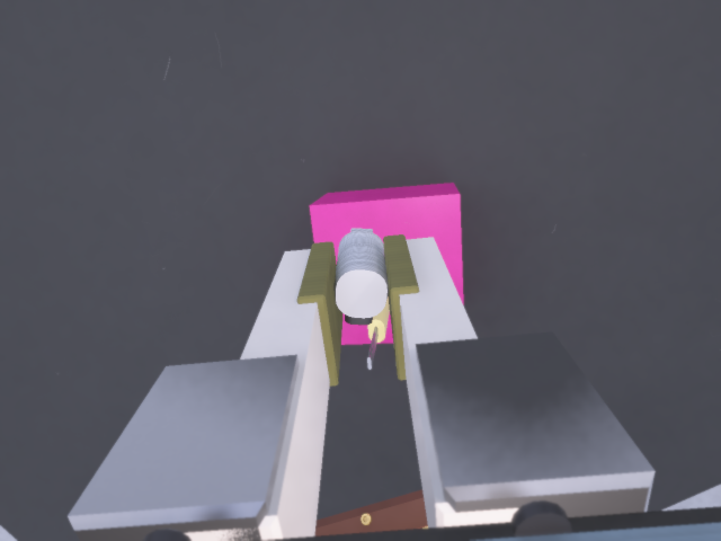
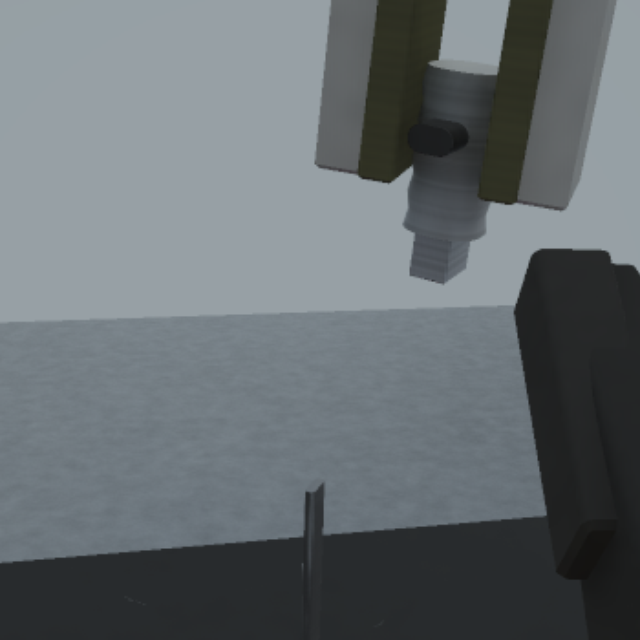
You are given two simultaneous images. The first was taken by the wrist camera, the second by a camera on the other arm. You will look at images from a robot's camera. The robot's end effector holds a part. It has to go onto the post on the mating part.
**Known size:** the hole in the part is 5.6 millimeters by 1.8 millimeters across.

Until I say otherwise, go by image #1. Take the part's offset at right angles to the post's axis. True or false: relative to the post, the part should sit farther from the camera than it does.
True

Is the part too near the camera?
Yes

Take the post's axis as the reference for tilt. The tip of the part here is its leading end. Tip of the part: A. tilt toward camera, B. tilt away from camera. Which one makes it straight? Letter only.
B

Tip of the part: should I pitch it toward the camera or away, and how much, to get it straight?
Away, 4°

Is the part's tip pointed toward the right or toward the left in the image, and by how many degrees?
Toward the left, 9°

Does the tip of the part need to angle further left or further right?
Further right

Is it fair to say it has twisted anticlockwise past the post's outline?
No

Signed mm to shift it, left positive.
-14.6 mm

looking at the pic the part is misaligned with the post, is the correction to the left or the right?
to the right

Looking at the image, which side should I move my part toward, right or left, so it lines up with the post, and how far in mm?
Right, 14.6 mm

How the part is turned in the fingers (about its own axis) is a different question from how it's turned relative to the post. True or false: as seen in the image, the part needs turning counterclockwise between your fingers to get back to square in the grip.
True

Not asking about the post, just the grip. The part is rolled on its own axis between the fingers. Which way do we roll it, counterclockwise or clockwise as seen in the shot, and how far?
Counterclockwise, 9°

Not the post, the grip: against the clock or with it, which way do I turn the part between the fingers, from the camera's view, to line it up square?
against
